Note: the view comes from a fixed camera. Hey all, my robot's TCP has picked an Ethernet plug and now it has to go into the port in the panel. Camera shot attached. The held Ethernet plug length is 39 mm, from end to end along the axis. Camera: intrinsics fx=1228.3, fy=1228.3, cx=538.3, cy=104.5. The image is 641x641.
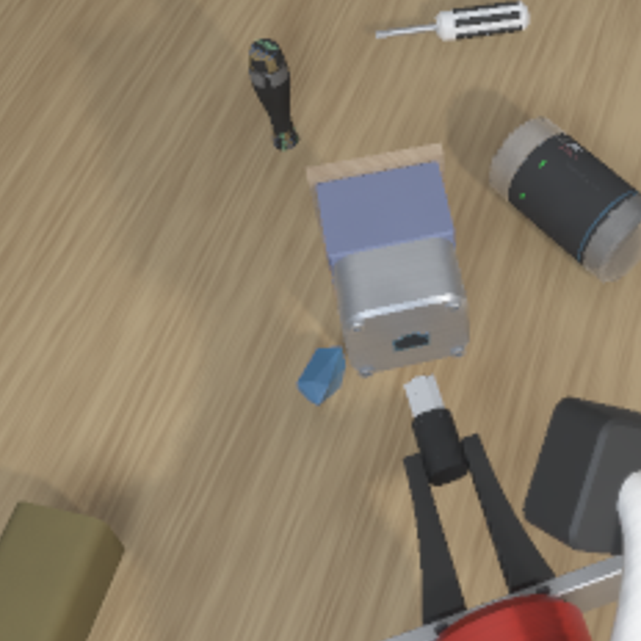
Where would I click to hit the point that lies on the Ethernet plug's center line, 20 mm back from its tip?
(434, 429)

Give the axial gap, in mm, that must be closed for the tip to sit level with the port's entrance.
11.3 mm

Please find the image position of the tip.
(419, 383)

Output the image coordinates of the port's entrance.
(411, 342)

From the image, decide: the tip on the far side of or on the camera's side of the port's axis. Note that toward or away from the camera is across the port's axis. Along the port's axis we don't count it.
far side

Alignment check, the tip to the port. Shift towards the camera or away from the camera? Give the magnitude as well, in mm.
11.7 mm towards

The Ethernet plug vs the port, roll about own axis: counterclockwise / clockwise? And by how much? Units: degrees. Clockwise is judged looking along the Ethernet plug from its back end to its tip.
Can't tell exactly from this view: probably between 31 degrees clockwise and 11 degrees counterclockwise. A closer look or another angle would help.

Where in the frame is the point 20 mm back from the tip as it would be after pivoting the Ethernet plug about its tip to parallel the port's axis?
(429, 431)

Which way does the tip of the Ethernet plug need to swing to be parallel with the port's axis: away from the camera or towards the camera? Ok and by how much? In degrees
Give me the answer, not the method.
2 degrees towards

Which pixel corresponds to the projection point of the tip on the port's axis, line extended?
(416, 369)

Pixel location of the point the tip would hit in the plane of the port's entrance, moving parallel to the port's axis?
(414, 356)

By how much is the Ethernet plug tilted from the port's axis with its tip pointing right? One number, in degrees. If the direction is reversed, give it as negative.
-6

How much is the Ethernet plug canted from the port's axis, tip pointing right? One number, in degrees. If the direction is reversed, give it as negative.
-6
